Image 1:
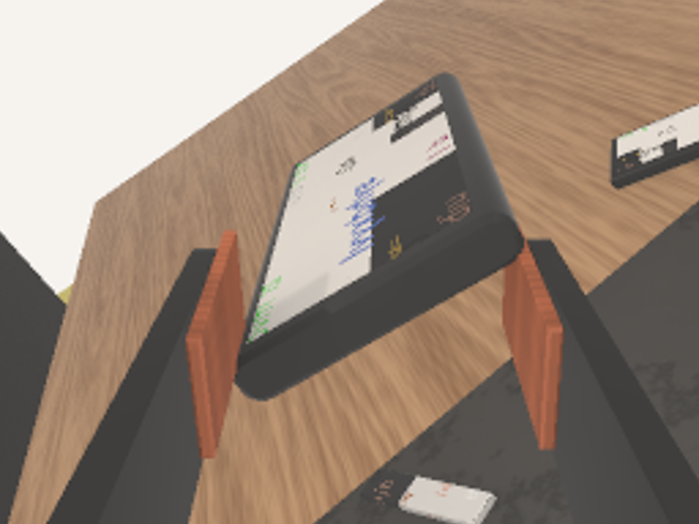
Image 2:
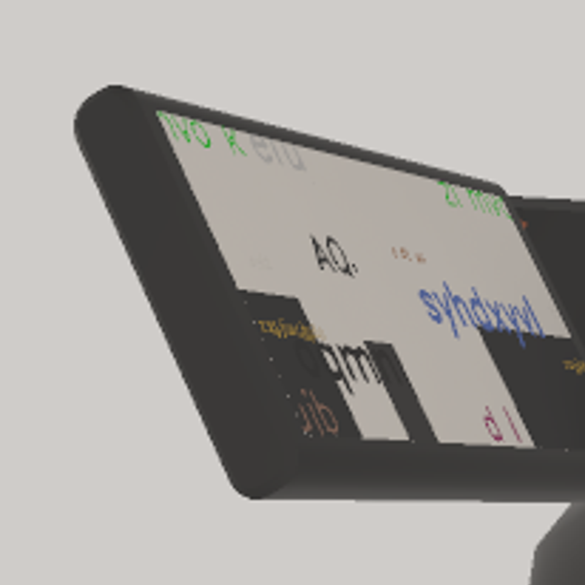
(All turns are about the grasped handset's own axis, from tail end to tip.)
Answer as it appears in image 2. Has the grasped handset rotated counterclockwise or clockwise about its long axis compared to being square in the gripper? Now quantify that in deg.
clockwise, 31 deg

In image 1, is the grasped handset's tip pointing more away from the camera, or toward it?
away
